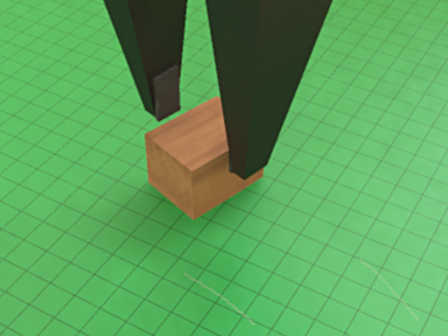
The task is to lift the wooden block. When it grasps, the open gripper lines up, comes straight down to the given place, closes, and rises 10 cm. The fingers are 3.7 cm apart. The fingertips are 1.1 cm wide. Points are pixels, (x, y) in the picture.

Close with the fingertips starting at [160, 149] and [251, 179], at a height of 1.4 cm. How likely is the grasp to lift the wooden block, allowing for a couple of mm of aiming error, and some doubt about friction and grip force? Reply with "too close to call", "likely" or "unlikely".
unlikely
